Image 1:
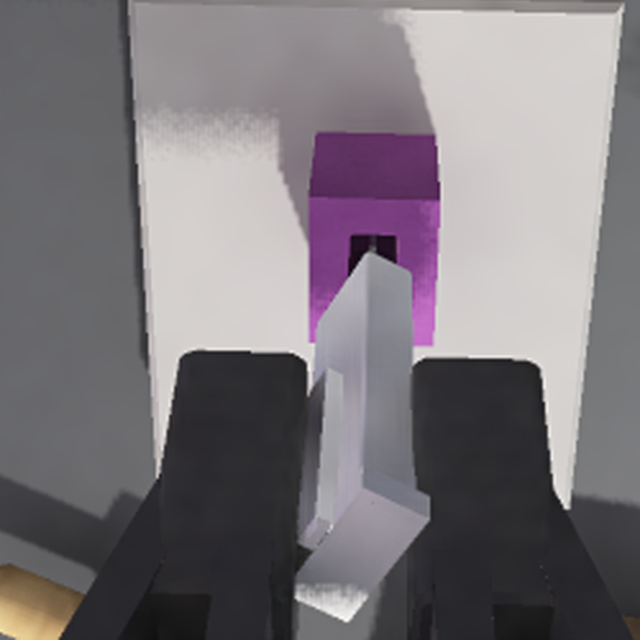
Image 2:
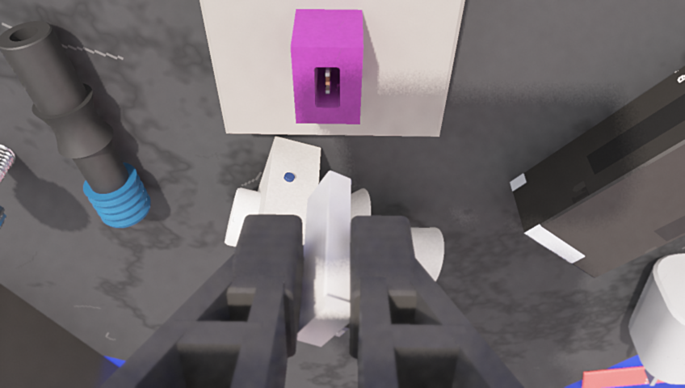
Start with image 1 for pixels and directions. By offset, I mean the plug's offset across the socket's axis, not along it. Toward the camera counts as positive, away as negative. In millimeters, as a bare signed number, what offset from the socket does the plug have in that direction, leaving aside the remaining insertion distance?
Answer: 9.5
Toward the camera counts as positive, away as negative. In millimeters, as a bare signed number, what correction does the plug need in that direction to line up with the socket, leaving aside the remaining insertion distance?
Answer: -9.5
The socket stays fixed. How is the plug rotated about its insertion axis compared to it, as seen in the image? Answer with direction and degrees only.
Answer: clockwise 29 degrees
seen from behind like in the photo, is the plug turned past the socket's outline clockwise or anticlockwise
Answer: clockwise
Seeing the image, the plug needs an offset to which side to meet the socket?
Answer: The right
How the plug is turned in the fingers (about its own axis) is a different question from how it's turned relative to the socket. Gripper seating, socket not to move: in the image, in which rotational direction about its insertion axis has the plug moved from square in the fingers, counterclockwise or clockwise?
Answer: Clockwise
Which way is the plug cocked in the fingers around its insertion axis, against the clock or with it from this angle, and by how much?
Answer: With the clock, 29°
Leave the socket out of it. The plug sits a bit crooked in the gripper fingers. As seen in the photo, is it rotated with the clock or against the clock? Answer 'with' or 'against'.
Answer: with
